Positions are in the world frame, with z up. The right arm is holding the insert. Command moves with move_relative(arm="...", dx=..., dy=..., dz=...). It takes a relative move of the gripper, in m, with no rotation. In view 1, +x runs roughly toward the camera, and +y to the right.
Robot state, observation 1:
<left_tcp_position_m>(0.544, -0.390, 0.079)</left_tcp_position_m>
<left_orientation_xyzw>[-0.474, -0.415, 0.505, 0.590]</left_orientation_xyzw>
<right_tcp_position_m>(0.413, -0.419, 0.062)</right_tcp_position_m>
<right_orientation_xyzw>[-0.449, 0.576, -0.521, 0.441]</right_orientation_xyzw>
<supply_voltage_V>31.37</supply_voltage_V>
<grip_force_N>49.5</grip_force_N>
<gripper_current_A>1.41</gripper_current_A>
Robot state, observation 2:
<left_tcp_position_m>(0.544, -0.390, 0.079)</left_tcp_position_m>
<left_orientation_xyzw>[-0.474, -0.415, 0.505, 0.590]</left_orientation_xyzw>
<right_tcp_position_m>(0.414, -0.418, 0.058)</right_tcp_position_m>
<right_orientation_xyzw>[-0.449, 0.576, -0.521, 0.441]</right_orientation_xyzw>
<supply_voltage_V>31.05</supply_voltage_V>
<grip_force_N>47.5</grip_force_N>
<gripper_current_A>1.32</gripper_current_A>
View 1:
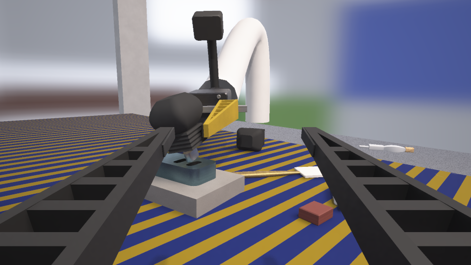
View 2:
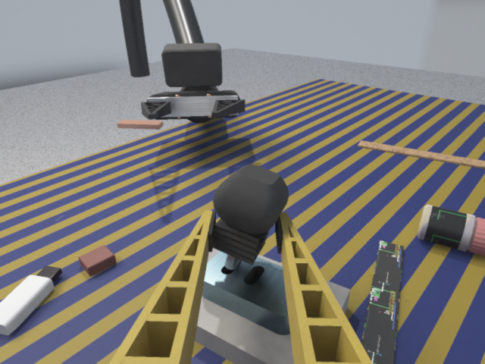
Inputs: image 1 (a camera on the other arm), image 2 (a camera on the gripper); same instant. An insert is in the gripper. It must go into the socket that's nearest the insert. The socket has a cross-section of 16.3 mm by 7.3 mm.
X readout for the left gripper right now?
0.544
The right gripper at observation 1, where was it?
(0.413, -0.419, 0.062)
